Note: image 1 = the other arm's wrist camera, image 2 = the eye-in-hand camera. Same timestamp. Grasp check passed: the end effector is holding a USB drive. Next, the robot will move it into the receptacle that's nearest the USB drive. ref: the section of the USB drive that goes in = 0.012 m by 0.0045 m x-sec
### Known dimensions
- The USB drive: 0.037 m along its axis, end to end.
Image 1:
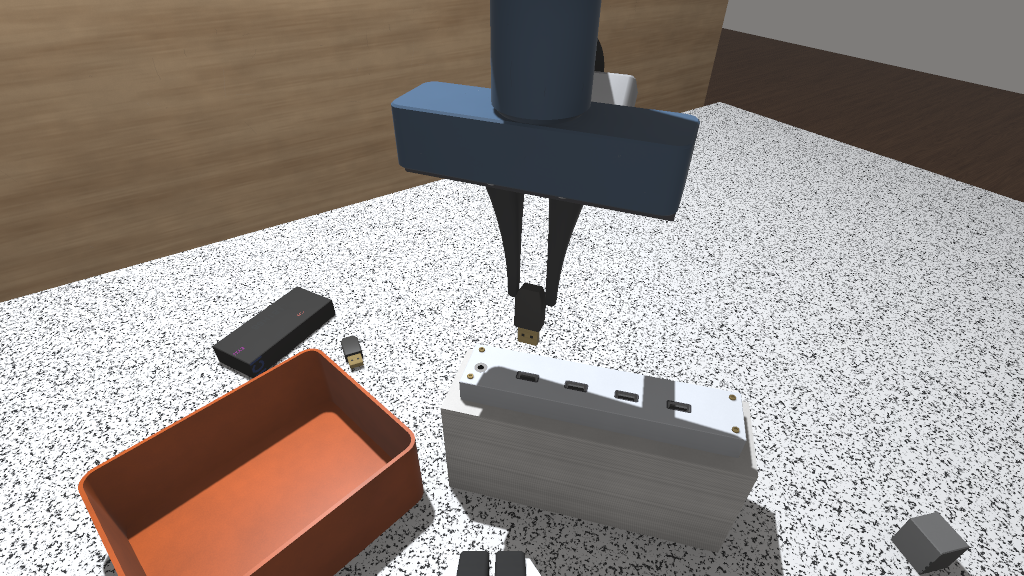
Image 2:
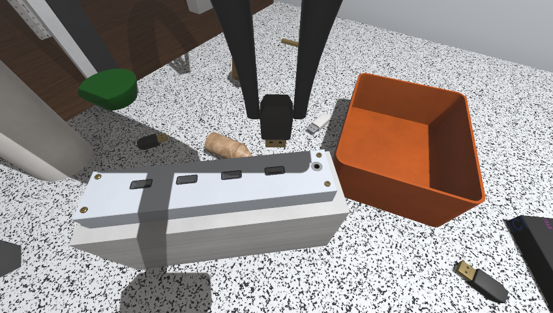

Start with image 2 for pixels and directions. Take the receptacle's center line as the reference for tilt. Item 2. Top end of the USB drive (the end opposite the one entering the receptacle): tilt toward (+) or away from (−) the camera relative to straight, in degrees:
7°
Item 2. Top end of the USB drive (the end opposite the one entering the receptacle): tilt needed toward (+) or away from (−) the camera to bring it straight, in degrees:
-7°
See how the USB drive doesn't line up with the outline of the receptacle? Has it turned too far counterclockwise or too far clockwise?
clockwise
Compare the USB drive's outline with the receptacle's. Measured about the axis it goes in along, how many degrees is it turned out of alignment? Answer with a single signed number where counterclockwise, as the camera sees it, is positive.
-7 degrees
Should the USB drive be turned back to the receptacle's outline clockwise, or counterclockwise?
counterclockwise
